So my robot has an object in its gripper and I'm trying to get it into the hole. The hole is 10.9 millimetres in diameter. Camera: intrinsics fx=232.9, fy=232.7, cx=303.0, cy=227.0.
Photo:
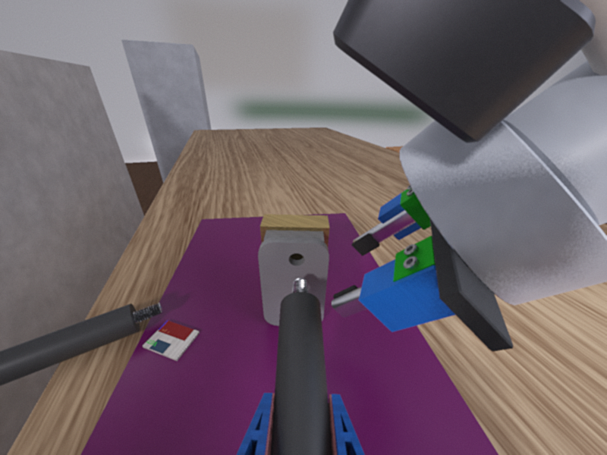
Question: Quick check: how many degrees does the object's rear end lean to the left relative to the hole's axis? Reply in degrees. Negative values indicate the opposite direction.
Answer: -1.6

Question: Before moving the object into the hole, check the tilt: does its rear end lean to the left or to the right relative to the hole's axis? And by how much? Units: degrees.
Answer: Right, 1.6°

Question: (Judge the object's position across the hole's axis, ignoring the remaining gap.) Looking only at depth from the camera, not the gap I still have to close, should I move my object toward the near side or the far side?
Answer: Toward the near side.

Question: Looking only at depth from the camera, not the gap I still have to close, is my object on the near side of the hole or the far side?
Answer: It's on the far side.

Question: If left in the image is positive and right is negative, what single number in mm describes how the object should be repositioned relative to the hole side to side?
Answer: +3.2 mm

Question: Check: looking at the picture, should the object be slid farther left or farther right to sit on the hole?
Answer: Farther left

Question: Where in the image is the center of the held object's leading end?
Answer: [300, 283]

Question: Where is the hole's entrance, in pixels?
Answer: [296, 259]

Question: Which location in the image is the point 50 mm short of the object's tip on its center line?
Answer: [300, 359]

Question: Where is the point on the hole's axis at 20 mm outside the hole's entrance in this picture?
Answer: [295, 280]

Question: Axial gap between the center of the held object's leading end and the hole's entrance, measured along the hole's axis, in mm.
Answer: 13.8 mm

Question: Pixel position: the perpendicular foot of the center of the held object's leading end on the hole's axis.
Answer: [295, 273]

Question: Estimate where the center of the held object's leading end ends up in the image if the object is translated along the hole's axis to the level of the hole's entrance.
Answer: [300, 269]
